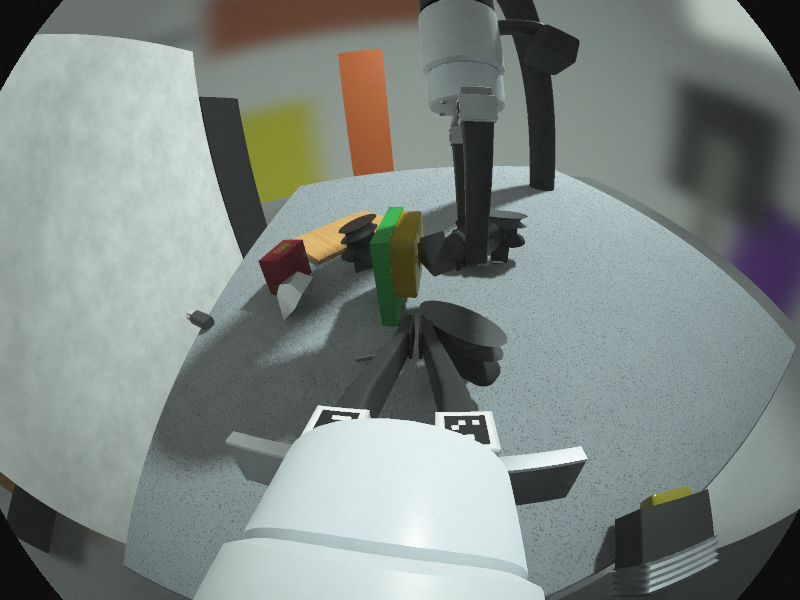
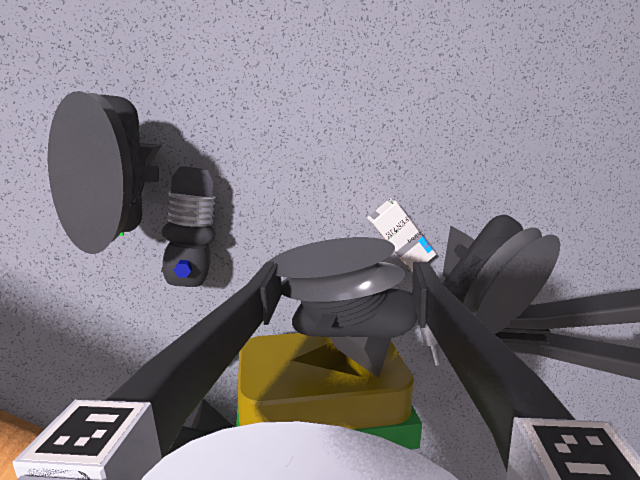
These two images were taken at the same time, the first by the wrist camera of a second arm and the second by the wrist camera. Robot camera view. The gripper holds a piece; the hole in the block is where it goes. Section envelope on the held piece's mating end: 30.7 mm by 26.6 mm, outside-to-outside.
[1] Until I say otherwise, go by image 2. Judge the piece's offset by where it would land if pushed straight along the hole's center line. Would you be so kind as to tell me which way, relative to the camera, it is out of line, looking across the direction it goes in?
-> Toward the camera
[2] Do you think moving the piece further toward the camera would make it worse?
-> Yes
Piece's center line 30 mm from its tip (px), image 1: (458, 247)
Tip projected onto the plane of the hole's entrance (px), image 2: (369, 360)
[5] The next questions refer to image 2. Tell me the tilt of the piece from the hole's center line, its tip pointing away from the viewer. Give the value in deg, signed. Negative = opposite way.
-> 15
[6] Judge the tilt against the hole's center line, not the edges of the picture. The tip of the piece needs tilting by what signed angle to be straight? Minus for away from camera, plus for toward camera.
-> +15°
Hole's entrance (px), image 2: (332, 356)
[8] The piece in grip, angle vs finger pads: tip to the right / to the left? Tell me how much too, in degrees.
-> Right, 19°
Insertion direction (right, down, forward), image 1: [-0.99, -0.03, 0.17]
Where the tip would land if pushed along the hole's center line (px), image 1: (417, 259)
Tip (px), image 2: (370, 350)
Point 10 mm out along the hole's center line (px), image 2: (333, 337)
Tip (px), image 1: (424, 259)
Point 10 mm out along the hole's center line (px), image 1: (431, 255)
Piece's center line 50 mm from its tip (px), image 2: (329, 265)
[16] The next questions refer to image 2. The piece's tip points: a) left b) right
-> b
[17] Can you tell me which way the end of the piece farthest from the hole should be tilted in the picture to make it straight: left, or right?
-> Right
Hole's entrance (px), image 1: (419, 255)
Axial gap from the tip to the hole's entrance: 5.4 mm
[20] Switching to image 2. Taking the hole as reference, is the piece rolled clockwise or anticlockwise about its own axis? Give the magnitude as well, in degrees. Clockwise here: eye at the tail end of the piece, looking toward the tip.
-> Clockwise, 35°
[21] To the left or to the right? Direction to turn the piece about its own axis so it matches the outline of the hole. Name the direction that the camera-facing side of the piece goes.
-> Right
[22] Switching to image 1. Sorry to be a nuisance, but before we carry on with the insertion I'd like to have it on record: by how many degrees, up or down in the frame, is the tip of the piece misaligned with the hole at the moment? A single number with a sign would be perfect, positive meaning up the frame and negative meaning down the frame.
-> -19°
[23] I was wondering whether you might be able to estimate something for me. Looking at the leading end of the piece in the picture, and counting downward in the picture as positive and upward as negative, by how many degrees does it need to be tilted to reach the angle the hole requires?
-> -19°
